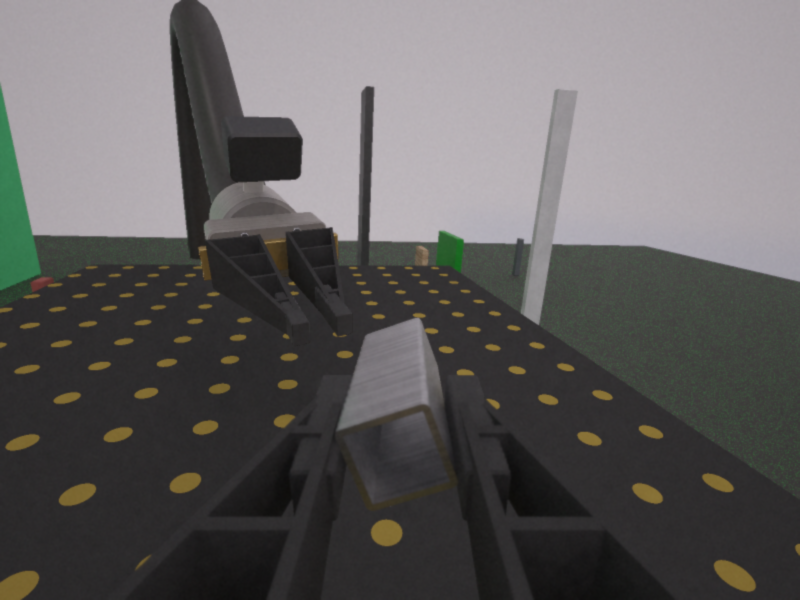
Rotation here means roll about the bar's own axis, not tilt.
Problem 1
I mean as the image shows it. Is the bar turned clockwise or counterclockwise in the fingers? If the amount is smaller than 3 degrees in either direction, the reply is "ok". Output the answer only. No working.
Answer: Counterclockwise
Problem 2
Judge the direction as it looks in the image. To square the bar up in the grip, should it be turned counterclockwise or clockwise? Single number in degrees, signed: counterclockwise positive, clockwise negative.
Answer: -20
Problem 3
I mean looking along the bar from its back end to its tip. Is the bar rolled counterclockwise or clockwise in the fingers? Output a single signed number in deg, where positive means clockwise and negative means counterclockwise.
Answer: -20
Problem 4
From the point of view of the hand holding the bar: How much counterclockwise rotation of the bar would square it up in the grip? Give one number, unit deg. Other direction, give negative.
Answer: -20
